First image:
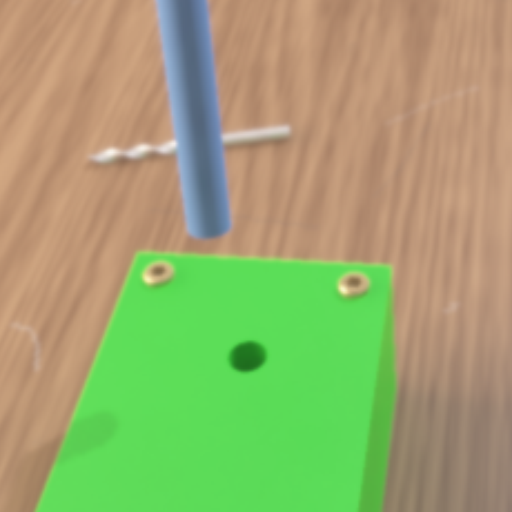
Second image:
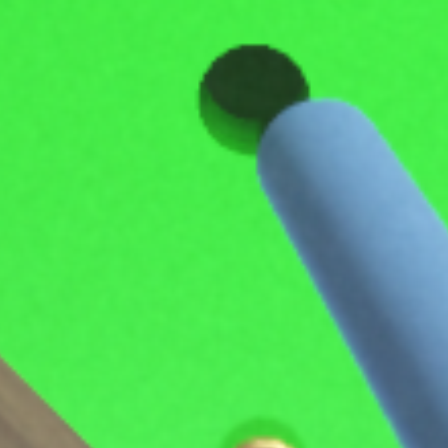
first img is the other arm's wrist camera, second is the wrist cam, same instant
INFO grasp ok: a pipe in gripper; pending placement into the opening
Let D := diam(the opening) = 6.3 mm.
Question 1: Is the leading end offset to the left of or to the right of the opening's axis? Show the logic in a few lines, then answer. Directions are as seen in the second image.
Leading end at (319, 160), opening at (254, 100)
Gap along the axis ≈ 25.4 mm
Pushed straight in, it lands at (310, 98)
Its miss has a component of 56.7 px right
Scale that way ≈ 18.08 px/mm
Offset = 56.7 / 18.08 = 3.1 mm
Final answer: right

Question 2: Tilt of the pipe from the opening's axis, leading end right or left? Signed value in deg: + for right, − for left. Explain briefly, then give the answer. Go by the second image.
Leading end at (319, 160)
20 mm back along its center line: (411, 308)
If it were straight, that would be at (329, 228)
The difference has a component of 82.7 px right
At about 24.96 px/mm, that's 82.7 / 24.96 = 3.3 mm
Its back end leans asin(3.3 / 20) = 9° that way, so its leading end points left
Final answer: -9

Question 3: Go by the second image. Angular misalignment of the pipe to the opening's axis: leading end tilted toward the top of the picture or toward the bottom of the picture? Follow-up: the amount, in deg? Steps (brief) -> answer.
Leading end at (319, 160)
20 mm back along its center line: (411, 308)
If it were straight, that would be at (329, 228)
The difference has a component of 81.9 px toward the bottom of the picture
At about 24.69 px/mm, that's 81.9 / 24.69 = 3.3 mm
Its back end leans asin(3.3 / 20) = 9° that way, so its leading end points toward the top of the picture
Final answer: 9 degrees up
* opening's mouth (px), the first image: (247, 356)
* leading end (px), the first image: (209, 227)
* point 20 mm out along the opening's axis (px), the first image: (228, 267)
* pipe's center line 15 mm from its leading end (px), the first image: (197, 127)
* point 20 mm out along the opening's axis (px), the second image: (253, 147)
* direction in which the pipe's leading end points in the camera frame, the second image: [-0.12, -0.22, 0.97]
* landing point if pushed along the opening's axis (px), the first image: (236, 344)

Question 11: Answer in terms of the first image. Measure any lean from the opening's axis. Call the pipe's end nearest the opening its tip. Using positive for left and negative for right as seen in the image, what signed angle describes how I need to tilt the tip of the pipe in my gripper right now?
-5°
